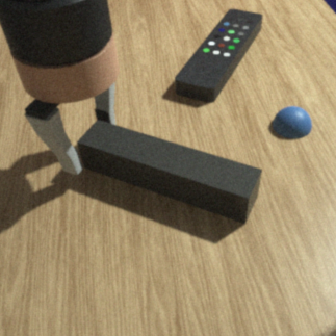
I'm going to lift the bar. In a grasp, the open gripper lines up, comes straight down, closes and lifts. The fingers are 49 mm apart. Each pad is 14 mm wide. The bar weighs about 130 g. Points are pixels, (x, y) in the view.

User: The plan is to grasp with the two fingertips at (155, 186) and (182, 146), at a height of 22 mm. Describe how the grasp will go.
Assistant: It's held firmly, and lifts cleanly.
